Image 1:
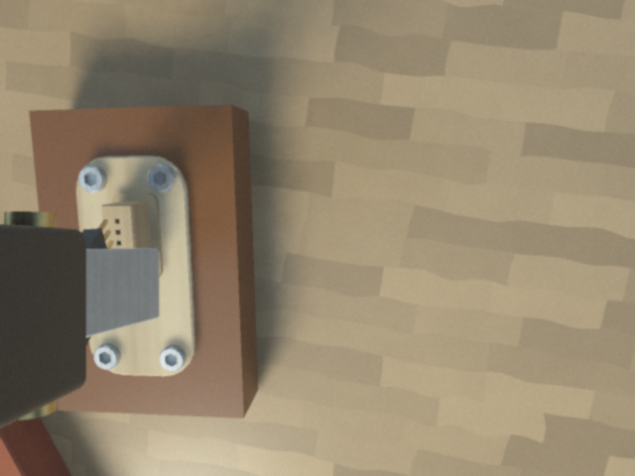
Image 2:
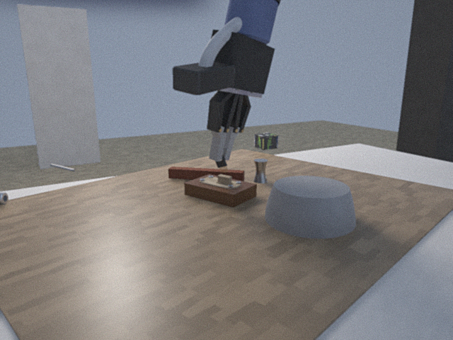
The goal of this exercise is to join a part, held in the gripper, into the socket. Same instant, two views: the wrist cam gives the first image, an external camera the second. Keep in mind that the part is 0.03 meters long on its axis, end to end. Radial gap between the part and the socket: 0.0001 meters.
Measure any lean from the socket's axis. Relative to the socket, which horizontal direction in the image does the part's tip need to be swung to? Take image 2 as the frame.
Left
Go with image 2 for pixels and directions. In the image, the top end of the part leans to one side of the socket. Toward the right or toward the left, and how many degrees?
Toward the left, 21°
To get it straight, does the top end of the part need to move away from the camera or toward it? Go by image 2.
Toward
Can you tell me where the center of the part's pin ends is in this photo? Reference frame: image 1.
(111, 241)
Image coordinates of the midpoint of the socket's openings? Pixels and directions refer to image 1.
(118, 242)
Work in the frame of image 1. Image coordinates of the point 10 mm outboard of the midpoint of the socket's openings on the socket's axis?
(95, 250)
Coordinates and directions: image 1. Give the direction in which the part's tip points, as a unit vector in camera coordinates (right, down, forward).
[-0.09, -0.44, 0.90]
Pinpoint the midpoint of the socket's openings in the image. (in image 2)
(224, 175)
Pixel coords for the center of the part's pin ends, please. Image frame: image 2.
(224, 172)
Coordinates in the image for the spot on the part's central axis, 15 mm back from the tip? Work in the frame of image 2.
(220, 161)
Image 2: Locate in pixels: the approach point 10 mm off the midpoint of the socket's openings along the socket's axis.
(224, 168)
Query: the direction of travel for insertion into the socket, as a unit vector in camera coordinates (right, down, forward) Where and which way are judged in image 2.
[0.00, 0.97, 0.26]
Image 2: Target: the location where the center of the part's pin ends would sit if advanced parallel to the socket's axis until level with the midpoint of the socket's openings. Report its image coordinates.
(224, 176)
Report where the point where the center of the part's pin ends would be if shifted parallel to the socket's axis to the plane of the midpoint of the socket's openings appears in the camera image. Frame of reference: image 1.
(123, 238)
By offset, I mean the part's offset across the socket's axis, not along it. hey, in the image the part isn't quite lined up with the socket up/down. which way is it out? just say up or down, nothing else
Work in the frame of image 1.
up
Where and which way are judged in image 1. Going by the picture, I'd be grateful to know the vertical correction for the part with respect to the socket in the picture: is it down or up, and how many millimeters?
Down, 1 mm
